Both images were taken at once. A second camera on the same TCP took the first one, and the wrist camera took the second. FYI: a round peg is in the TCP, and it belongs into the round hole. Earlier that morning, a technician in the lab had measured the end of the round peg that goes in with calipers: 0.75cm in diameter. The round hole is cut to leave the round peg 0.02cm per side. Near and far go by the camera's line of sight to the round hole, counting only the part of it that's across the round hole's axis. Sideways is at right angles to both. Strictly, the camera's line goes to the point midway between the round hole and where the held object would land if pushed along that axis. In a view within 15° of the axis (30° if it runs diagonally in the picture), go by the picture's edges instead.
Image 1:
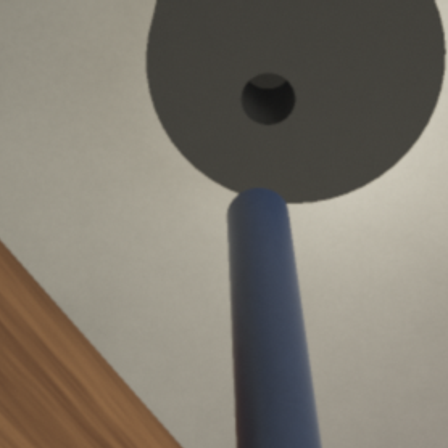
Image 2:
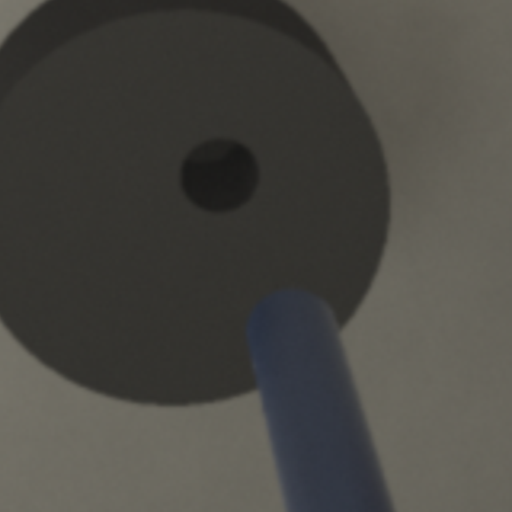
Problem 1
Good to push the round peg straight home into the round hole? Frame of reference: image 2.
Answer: Not yet. Swing the round peg's rear end 2.6 degrees to the right, pivoting on its tip. Move the round peg 1 mm to the left. Then guide it straight in.
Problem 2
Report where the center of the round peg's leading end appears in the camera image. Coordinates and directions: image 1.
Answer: (257, 216)
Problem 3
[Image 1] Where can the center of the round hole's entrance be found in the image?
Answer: (268, 99)
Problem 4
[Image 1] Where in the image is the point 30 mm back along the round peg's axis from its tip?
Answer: (272, 372)
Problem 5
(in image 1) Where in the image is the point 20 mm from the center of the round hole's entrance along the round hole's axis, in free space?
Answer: (269, 162)
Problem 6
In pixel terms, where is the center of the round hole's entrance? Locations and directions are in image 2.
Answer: (219, 175)
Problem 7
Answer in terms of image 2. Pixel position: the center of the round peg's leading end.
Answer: (291, 330)
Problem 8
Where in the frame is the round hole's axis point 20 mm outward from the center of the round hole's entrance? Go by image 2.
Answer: (249, 260)
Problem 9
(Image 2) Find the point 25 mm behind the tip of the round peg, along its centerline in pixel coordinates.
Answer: (335, 493)
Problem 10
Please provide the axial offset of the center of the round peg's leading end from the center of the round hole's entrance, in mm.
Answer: 34 mm
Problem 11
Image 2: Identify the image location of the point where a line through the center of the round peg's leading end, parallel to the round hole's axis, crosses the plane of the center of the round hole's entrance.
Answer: (234, 175)
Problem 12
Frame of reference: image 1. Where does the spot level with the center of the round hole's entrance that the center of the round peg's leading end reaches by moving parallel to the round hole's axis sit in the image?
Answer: (258, 99)
